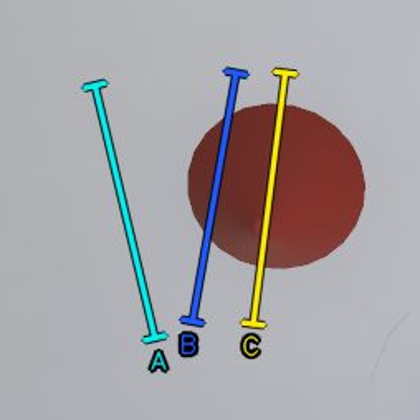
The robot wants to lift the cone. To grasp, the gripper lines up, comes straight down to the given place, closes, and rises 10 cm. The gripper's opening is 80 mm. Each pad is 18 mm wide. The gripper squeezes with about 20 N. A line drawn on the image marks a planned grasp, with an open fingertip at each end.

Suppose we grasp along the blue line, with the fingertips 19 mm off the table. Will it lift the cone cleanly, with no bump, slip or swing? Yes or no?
No
